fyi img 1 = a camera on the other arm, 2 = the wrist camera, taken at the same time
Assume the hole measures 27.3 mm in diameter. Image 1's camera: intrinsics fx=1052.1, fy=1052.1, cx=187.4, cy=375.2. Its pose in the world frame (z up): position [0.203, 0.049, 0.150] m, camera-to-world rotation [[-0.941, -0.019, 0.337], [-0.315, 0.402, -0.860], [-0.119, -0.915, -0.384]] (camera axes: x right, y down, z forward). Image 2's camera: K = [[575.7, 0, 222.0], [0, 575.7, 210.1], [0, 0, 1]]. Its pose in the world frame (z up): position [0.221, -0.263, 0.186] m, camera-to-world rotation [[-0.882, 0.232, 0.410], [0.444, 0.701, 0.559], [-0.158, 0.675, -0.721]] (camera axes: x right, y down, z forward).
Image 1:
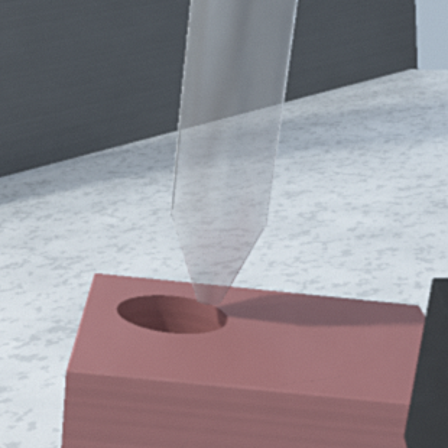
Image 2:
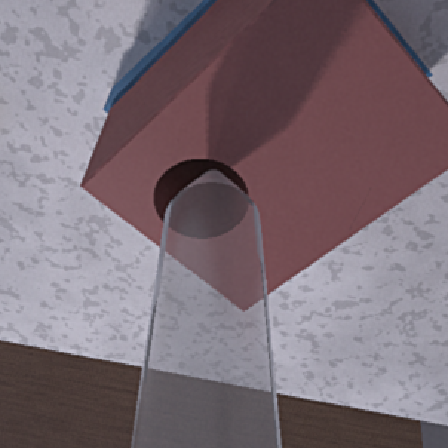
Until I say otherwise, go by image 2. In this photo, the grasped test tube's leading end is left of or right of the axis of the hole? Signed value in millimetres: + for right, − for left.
+3.1
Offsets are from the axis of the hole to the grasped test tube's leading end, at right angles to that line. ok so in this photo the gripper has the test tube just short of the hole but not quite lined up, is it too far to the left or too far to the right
too far to the right
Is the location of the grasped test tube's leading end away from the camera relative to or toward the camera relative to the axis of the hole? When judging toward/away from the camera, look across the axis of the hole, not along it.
toward
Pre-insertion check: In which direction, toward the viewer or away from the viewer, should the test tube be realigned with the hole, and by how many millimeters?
Away from the viewer, 8.9 mm
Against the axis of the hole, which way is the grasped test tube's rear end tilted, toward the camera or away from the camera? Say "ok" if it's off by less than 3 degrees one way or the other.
ok
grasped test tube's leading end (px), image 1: (208, 301)
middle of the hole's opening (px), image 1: (172, 313)
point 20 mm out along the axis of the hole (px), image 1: (180, 233)
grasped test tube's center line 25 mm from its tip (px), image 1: (220, 201)
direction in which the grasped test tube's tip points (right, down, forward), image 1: [-0.10, 0.92, 0.39]
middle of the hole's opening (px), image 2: (201, 200)
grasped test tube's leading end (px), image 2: (213, 179)
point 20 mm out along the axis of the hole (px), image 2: (198, 243)
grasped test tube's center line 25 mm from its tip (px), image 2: (211, 233)
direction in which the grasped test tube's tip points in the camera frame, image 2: [0.00, -0.56, 0.83]
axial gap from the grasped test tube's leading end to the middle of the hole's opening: 2.8 mm
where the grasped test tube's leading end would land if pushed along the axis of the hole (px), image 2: (213, 173)
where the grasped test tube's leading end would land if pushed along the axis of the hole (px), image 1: (207, 311)
